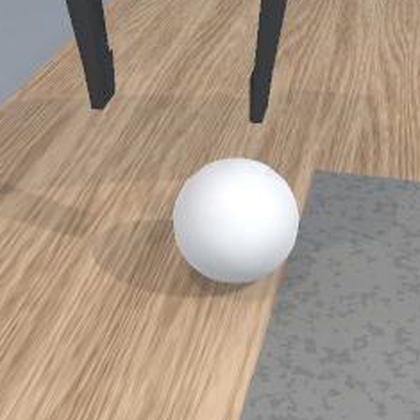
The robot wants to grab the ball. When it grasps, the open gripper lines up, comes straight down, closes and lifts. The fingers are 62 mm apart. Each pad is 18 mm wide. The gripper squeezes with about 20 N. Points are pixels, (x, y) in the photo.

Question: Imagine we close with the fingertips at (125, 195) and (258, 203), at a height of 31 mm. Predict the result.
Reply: A finger hits the ball on the way in.
